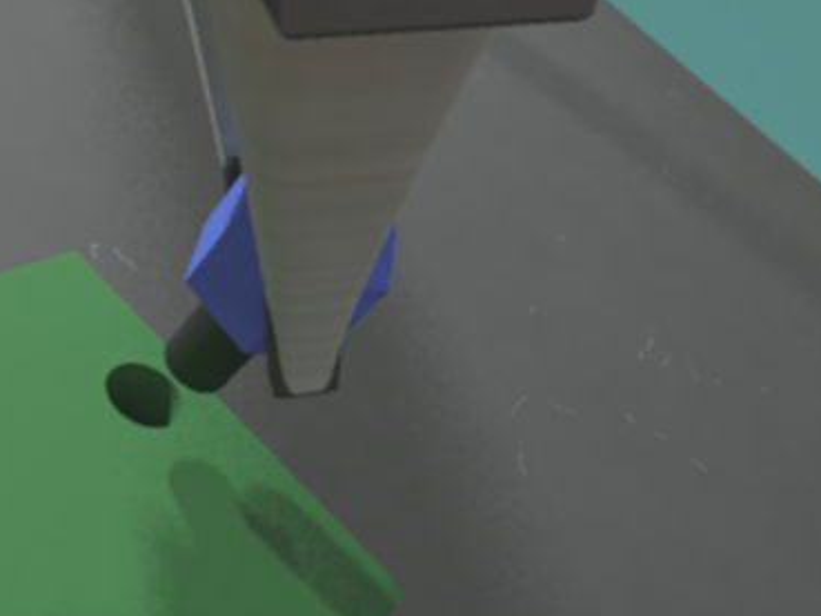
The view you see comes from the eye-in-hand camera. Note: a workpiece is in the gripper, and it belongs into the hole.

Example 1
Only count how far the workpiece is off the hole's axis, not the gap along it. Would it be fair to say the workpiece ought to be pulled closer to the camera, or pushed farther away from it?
pushed
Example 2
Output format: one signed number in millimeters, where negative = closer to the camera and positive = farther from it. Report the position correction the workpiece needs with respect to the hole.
1.1
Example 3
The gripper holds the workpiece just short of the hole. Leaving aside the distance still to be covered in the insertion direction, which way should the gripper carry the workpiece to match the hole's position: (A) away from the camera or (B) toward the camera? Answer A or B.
A
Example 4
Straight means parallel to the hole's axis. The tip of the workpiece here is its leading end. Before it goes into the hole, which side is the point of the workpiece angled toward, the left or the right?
It's angled toward the left.
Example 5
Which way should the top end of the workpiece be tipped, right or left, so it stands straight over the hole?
It should be tipped left.
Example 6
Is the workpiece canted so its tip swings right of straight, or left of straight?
Left
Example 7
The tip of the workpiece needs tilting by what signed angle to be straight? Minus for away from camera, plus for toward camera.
+8°
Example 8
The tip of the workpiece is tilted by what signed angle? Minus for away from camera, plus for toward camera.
-8°
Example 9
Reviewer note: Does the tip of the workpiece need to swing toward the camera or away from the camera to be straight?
The tip needs to swing 8° toward the camera.
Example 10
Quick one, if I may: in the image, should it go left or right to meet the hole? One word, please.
left
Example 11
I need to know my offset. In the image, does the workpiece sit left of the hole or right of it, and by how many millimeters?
Right of it, 4.1 mm
